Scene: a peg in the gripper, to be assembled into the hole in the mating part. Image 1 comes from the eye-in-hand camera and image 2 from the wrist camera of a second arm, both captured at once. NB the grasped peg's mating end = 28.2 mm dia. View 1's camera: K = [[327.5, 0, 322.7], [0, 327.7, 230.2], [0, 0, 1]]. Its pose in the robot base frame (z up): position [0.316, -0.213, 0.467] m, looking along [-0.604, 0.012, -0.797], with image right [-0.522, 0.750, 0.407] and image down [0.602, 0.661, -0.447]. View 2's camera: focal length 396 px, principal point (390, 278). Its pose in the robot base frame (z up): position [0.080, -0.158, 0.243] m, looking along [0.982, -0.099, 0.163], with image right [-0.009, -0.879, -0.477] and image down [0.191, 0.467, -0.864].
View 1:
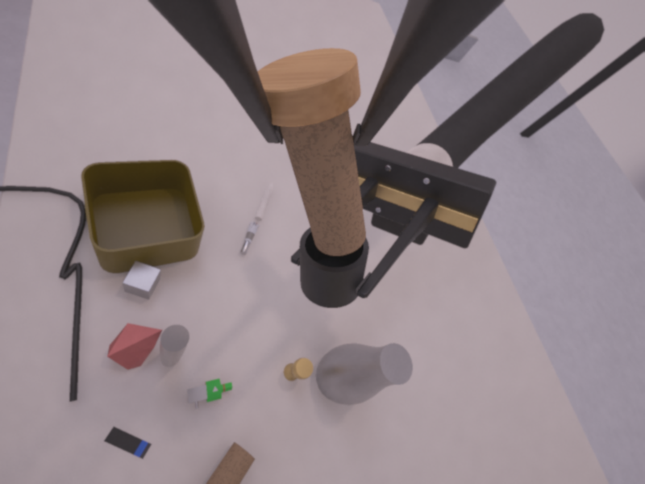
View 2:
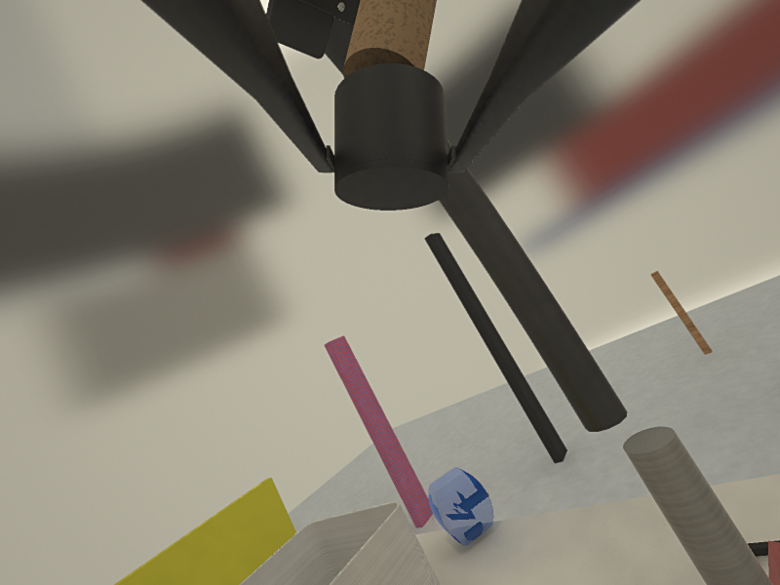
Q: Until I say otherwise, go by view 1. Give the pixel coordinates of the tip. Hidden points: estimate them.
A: (340, 235)
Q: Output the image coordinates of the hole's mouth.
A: (334, 244)
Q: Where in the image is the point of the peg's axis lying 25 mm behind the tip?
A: (332, 200)
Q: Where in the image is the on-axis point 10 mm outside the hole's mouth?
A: (335, 231)
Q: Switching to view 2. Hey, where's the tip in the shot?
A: (382, 81)
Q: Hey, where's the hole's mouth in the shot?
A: (389, 101)
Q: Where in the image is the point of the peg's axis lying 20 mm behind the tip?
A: (391, 37)
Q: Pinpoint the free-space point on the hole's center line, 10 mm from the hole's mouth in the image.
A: (388, 76)
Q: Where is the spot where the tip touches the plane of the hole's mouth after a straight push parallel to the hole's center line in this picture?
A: (382, 99)
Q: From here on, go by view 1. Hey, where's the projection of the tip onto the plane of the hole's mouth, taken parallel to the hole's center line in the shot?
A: (339, 244)
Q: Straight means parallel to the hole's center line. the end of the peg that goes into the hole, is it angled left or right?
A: right
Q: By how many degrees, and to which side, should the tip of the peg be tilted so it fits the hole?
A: 13° to the left
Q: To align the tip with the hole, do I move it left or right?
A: Left
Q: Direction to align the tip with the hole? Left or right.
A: Left
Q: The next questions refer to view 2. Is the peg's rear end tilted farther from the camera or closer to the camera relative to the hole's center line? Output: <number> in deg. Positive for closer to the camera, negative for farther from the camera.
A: -7
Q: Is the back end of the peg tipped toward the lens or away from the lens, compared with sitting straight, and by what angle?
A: Away from the lens, 7°
